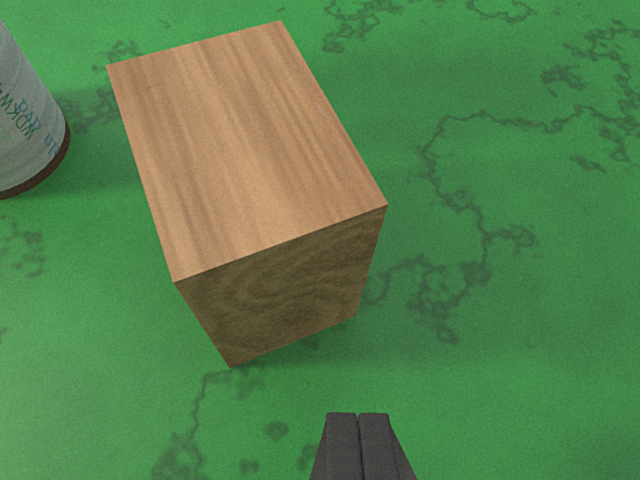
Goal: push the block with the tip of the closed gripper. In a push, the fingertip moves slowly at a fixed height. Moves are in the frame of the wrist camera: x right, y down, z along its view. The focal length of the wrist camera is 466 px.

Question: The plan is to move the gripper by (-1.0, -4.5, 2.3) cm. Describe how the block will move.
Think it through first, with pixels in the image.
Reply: The push goes from (355, 434) to (308, 224).
In the image, it goes mostly up.
The center of mass is at (252, 212). Projected to the push's height, it's at (248, 190).
The push's line passes right of the center of mass.
Pushing up, right of the center of mass, turns it counterclockwise.
Answer: It slides, and turns counterclockwise by about 10° (seen from above).
